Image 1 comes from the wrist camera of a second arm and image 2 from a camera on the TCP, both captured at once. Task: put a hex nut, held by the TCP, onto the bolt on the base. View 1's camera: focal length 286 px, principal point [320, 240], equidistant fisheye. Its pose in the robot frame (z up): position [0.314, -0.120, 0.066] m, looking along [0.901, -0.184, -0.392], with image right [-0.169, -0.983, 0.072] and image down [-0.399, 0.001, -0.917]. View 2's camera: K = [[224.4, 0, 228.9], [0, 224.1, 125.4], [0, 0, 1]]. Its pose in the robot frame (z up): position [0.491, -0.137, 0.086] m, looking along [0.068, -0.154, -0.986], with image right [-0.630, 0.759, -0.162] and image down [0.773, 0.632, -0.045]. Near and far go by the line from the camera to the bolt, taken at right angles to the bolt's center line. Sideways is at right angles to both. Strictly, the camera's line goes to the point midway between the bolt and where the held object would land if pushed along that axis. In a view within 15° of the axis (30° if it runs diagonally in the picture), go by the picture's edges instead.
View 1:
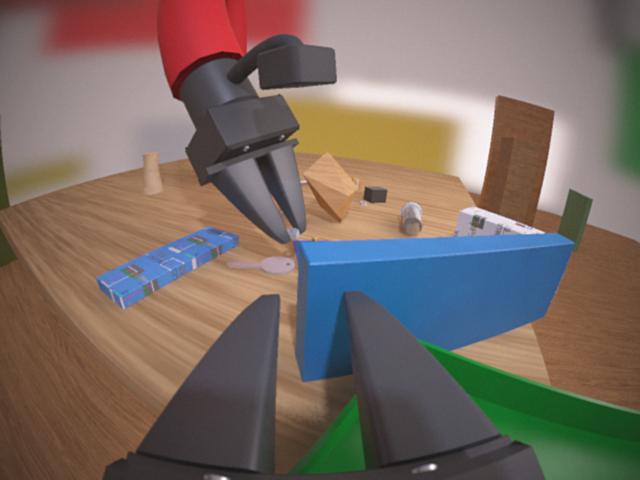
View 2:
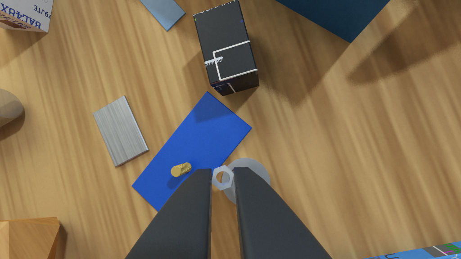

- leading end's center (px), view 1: [292, 236]
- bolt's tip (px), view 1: [315, 237]
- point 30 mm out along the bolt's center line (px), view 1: [317, 203]
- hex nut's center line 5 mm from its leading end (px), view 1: [291, 231]
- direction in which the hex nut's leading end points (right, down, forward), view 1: [0.07, 0.85, 0.52]
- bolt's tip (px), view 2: [175, 171]
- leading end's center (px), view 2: [222, 176]
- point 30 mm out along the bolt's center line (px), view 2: [145, 183]
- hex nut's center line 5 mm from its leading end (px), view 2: [222, 178]
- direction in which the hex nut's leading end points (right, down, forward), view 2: [-0.04, 0.03, 1.00]
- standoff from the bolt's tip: 7.6 mm
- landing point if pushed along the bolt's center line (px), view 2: [225, 173]
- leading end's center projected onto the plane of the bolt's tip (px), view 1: [292, 245]

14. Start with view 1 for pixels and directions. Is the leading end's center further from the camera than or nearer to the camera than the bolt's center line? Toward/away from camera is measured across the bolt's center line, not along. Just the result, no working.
nearer

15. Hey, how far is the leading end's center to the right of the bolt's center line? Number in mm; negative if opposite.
-18.3

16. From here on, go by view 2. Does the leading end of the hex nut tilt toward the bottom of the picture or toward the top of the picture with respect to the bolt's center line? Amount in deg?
up, 6.1°

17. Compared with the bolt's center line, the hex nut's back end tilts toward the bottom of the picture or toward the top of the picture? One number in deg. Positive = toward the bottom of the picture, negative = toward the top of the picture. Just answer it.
6.1
